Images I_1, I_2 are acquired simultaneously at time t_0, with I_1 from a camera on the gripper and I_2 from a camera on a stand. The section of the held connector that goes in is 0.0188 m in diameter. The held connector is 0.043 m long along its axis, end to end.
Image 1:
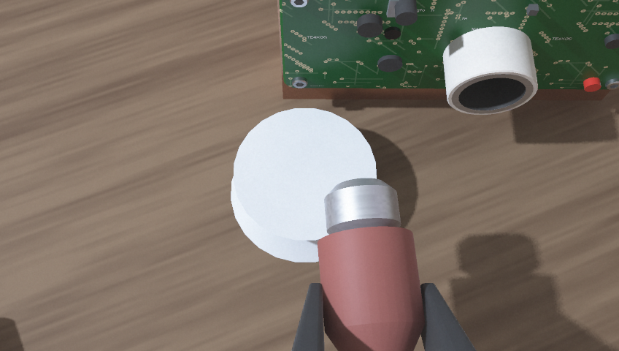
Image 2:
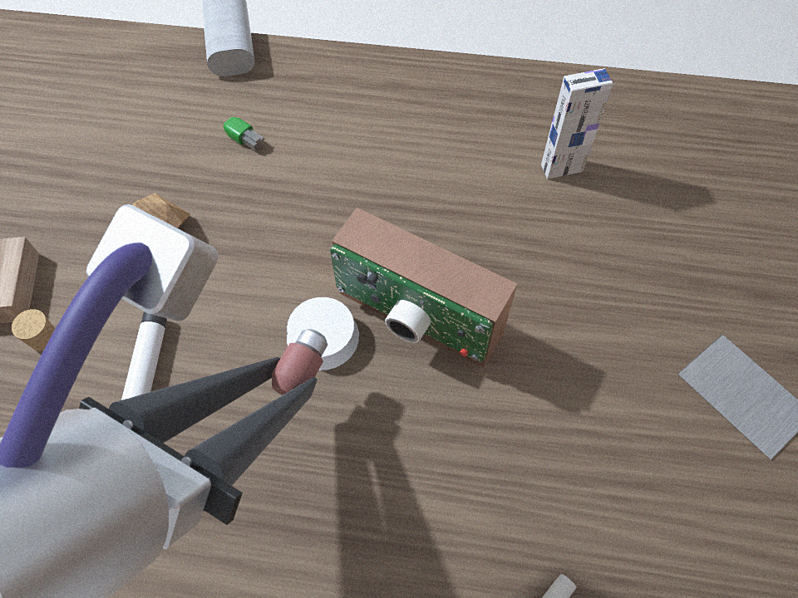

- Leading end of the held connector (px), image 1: (359, 186)
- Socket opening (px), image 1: (491, 94)
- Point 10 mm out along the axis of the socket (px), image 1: (495, 124)
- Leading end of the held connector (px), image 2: (317, 334)
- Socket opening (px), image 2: (402, 330)
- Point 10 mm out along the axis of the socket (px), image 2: (394, 342)
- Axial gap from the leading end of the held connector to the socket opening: 34.7 mm
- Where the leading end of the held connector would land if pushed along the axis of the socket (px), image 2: (346, 293)
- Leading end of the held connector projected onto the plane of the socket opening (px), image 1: (355, 71)
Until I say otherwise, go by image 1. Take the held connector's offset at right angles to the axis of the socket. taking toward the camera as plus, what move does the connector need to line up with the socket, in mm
-21.9 mm
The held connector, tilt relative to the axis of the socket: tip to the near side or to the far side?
Near side
